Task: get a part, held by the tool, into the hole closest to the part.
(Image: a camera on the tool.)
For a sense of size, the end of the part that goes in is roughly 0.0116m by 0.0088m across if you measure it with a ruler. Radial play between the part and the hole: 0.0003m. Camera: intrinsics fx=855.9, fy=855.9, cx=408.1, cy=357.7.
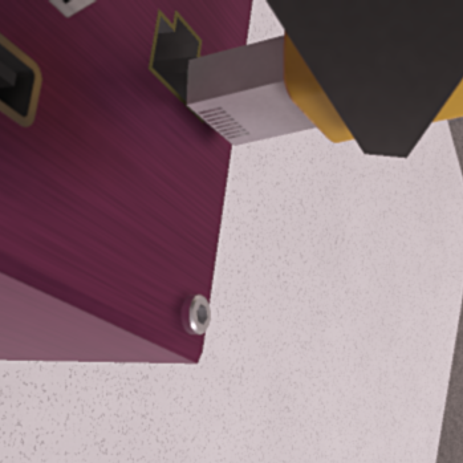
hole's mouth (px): (181, 68)
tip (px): (211, 105)
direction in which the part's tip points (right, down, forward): [-0.94, 0.11, 0.33]
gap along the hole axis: 0.9 mm
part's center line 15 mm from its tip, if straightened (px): (312, 96)
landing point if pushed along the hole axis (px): (205, 105)

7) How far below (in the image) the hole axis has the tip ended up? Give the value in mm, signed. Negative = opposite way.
+4.9

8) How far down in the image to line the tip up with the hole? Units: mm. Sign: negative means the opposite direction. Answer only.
-4.9

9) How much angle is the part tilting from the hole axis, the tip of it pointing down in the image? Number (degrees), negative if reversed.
+8

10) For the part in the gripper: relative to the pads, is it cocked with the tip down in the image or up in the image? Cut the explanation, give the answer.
down

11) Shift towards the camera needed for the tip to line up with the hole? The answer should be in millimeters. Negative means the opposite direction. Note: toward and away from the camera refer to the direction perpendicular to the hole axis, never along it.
+4.5

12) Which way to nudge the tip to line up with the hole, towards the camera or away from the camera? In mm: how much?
towards, 4.5 mm
